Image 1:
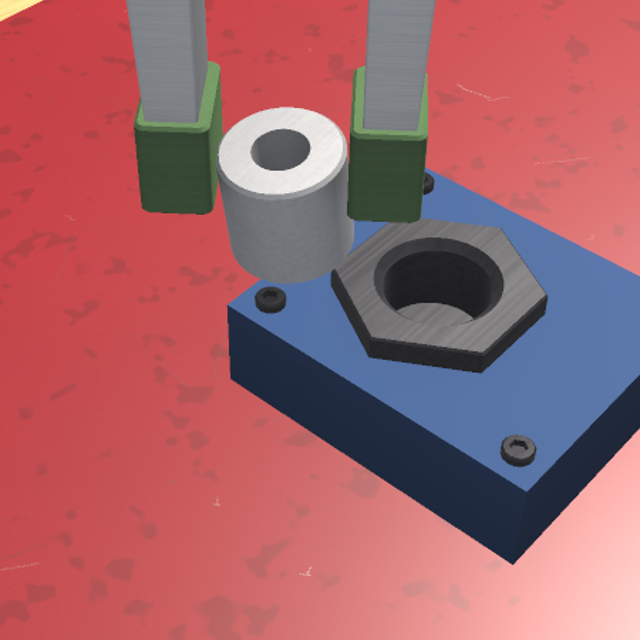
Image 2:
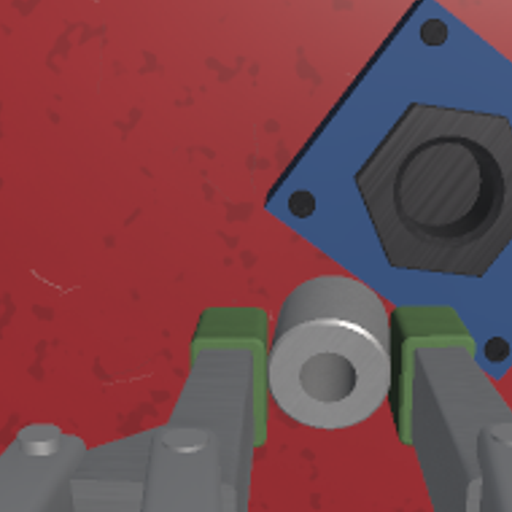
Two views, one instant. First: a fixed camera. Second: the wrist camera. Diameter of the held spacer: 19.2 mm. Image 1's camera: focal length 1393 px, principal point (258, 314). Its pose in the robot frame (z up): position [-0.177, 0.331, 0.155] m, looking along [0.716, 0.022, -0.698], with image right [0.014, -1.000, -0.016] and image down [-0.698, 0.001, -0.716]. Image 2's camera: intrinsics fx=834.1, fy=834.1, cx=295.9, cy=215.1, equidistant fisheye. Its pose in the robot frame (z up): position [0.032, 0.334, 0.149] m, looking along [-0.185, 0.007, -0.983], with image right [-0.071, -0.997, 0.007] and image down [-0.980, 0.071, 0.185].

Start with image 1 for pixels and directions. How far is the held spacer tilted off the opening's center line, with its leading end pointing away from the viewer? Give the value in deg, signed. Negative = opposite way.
6
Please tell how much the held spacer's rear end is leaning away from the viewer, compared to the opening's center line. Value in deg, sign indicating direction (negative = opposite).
-6
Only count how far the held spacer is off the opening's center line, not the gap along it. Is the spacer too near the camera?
Yes
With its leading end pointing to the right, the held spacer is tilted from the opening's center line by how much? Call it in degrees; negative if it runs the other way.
5
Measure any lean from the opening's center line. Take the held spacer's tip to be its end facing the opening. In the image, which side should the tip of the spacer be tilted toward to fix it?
Left
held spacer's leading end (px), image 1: (292, 236)
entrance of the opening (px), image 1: (438, 280)
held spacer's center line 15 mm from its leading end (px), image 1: (282, 166)
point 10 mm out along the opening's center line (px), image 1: (442, 237)
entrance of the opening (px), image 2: (449, 192)
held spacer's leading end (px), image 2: (332, 327)
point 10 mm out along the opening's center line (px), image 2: (459, 201)
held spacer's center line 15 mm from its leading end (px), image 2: (329, 367)
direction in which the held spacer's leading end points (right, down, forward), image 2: [0.08, -0.29, 0.95]
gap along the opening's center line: 25.6 mm
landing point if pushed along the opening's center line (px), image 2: (326, 287)
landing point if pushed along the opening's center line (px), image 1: (292, 352)
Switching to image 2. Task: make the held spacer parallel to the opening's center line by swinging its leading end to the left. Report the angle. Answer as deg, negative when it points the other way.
5
